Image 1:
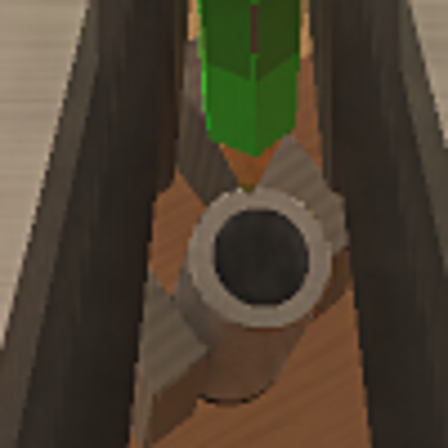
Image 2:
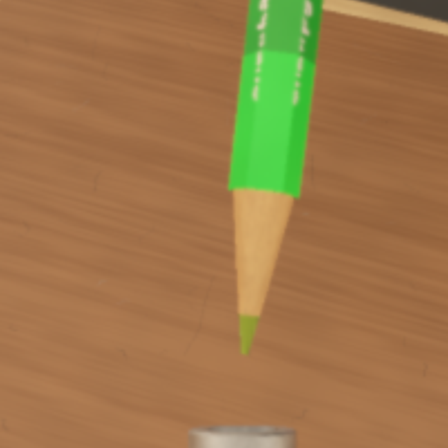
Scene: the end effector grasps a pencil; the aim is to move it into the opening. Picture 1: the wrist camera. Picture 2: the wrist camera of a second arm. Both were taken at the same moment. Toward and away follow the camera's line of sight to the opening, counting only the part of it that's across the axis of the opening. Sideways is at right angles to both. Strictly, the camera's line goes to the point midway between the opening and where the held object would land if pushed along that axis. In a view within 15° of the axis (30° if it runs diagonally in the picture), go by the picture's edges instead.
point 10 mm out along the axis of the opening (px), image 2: (242,363)
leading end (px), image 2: (244,354)
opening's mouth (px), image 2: (242,429)
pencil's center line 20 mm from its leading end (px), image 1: (248,120)
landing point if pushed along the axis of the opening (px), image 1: (234,225)
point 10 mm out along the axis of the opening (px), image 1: (274,226)

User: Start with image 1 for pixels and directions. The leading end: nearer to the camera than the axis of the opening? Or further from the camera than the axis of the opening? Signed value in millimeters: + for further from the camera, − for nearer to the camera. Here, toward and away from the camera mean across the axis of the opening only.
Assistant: 2

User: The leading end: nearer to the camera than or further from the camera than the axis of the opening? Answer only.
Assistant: further
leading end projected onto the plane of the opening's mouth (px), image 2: (244,431)
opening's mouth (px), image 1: (261,256)

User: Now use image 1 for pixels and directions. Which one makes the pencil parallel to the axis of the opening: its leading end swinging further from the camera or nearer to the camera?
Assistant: nearer

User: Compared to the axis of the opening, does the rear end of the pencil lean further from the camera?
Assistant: no
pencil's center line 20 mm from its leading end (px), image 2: (261,215)
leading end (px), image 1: (248,190)
